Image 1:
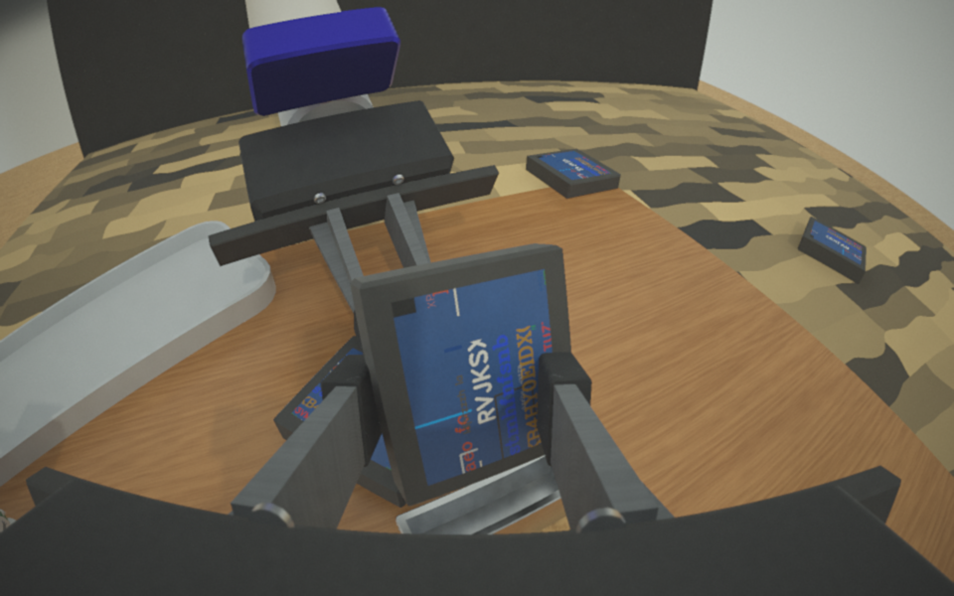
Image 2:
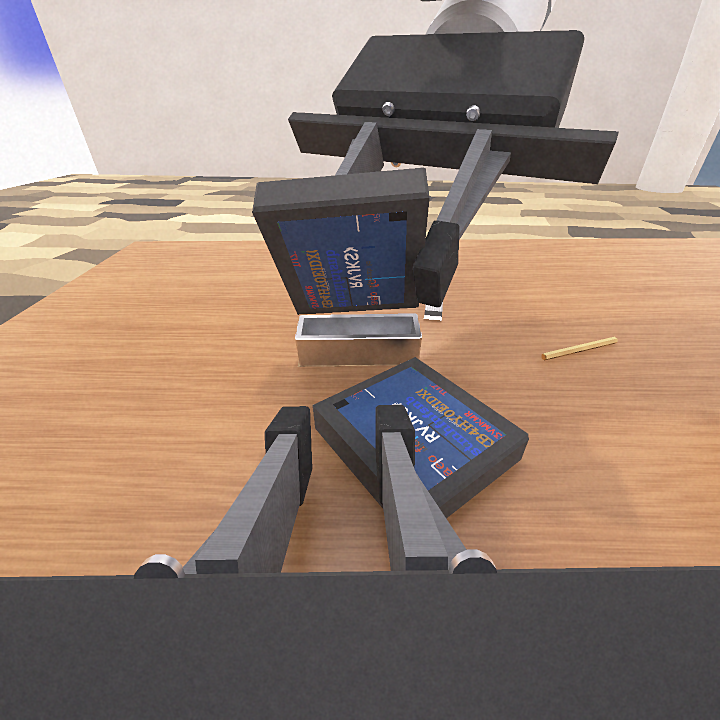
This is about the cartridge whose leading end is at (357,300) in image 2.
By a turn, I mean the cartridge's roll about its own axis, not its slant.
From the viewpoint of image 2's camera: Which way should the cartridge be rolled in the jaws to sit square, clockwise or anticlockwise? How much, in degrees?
Clockwise, 25°
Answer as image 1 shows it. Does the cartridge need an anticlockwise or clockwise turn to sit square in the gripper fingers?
Clockwise
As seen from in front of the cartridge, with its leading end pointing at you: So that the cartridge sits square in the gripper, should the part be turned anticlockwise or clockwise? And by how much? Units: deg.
Anticlockwise, 25°
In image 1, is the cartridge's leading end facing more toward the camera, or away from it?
Away
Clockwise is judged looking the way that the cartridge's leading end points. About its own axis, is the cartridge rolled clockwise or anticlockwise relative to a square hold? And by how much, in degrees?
Anticlockwise, 25°
